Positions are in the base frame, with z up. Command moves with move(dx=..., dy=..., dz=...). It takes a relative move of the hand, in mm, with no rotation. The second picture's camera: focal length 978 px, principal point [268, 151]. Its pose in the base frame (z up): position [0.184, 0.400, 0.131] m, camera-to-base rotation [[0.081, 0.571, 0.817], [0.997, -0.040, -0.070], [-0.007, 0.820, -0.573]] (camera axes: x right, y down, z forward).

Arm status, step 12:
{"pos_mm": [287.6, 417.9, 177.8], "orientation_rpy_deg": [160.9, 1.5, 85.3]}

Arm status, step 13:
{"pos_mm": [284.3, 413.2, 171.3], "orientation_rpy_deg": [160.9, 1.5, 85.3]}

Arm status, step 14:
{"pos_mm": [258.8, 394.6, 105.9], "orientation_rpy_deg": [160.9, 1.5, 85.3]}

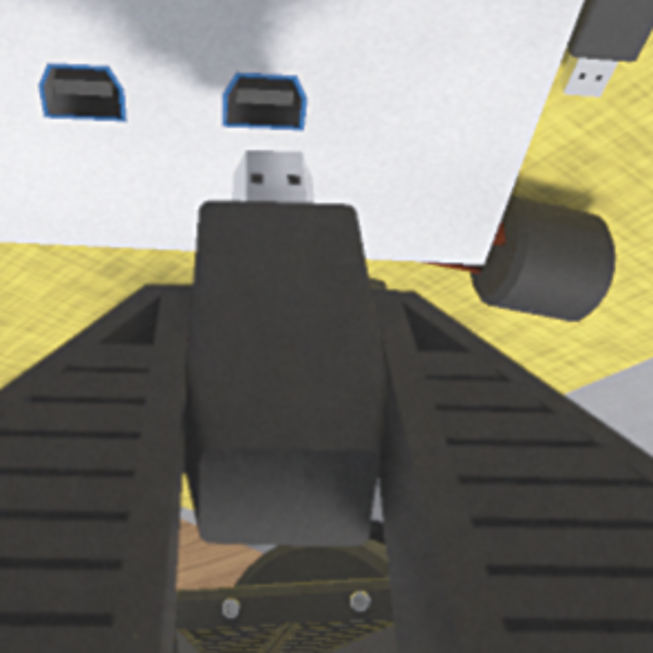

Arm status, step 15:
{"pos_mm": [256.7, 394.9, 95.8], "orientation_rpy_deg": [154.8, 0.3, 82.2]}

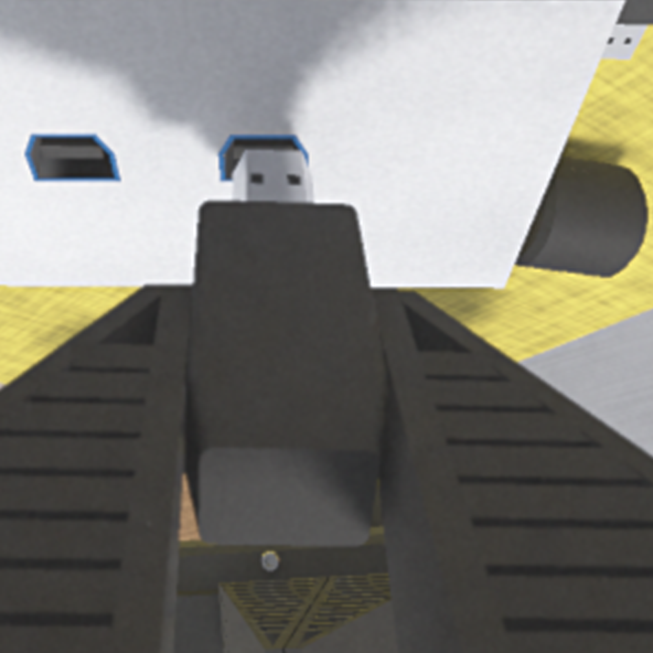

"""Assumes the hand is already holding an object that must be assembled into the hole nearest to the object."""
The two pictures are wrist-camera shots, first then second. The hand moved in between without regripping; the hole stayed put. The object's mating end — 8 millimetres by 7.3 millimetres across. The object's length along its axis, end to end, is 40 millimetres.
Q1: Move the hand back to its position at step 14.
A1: move(dx=2.1, dy=-0.3, dz=10.1)
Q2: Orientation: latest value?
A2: [154.8, 0.3, 82.2]
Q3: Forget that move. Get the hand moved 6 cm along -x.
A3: move(dx=-60.0, dy=0.0, dz=0.0)
